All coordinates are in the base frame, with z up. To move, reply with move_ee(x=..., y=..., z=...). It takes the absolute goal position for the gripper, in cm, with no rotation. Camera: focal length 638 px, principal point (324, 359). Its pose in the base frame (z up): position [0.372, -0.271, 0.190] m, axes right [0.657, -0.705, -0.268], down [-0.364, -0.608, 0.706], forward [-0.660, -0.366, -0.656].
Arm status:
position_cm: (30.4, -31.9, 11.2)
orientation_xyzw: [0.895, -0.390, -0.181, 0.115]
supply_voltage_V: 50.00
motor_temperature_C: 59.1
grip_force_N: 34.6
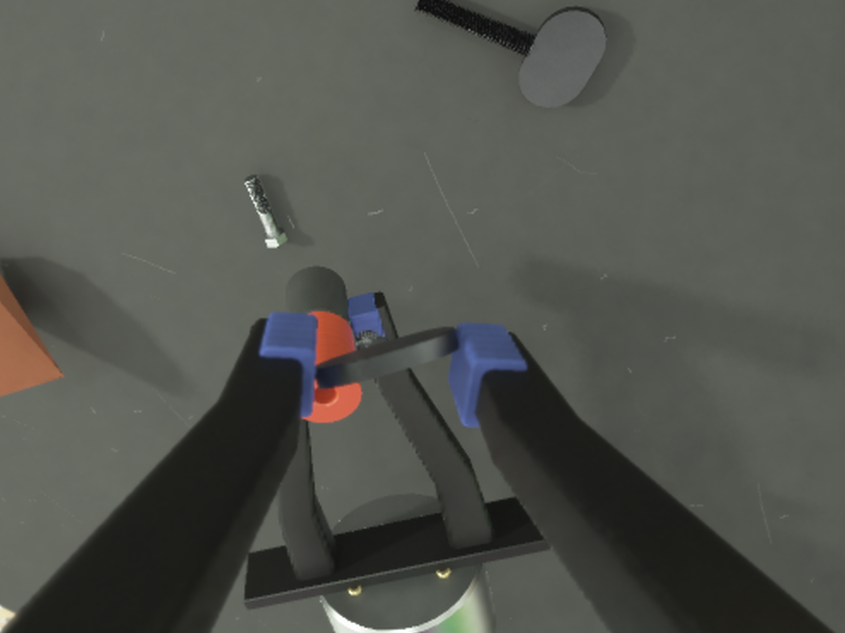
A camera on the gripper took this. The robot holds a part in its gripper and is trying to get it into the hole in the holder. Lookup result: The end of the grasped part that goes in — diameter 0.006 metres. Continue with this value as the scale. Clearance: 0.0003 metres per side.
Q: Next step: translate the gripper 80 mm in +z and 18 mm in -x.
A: move_ee(x=28.6, y=-31.9, z=19.2)
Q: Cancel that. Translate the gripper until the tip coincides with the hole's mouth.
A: move_ee(x=28.4, y=-32.5, z=11.6)
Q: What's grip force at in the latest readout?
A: 34.6 N
